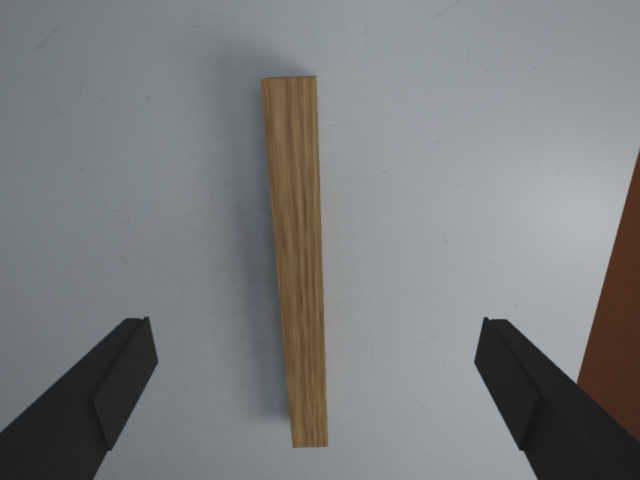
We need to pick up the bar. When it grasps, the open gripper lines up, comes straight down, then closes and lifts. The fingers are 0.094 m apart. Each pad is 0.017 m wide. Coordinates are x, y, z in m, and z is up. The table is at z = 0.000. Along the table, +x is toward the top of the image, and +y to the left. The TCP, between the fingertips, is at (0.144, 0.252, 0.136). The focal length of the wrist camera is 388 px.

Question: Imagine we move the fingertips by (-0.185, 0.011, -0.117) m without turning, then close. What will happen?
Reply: It's held firmly, and lifts cleanly.
